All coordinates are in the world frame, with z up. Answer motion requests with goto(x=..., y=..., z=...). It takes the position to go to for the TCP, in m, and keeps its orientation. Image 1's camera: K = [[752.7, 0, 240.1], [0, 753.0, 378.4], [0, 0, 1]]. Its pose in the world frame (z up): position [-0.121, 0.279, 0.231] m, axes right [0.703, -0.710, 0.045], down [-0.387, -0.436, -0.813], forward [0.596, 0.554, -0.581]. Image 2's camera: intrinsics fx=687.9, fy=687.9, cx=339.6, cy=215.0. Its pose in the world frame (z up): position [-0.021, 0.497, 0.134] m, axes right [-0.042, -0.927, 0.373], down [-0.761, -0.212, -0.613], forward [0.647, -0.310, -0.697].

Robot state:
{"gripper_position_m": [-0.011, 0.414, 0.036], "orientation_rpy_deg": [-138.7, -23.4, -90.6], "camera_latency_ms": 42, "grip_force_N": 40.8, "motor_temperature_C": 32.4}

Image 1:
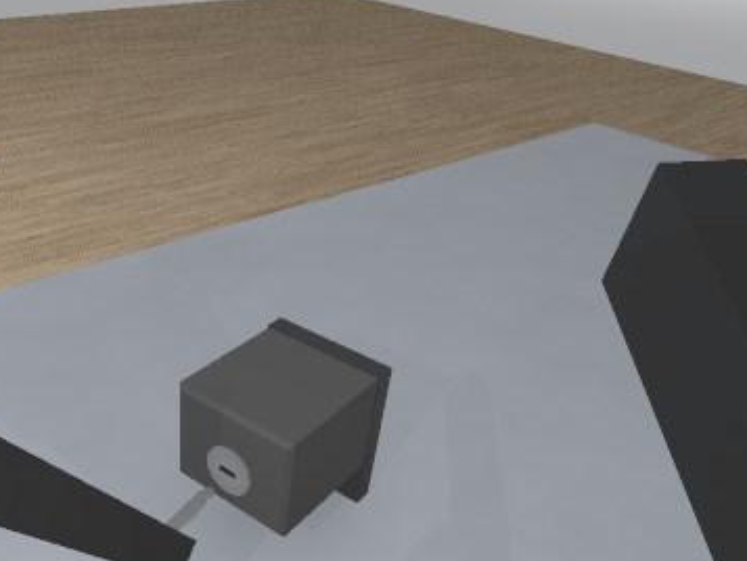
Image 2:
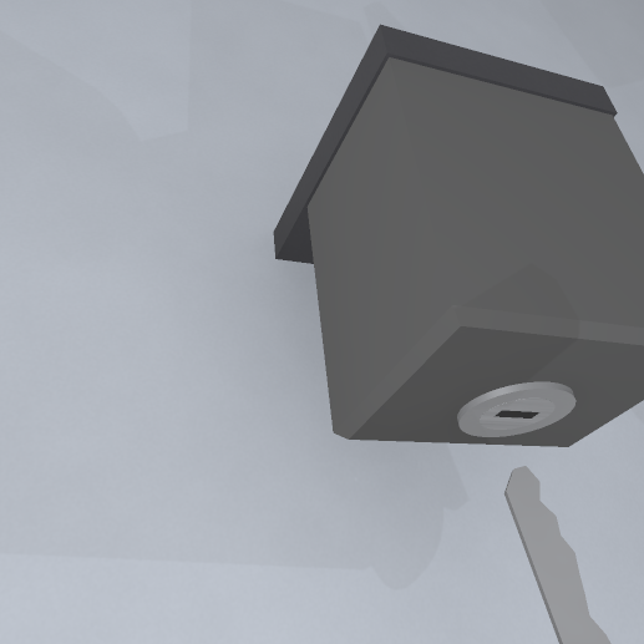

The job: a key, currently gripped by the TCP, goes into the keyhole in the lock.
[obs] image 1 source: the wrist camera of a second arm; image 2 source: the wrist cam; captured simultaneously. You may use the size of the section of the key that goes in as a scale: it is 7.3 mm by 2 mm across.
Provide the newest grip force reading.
40.8 N
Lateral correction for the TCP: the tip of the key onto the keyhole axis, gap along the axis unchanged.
goto(x=-0.011, y=0.414, z=0.039)
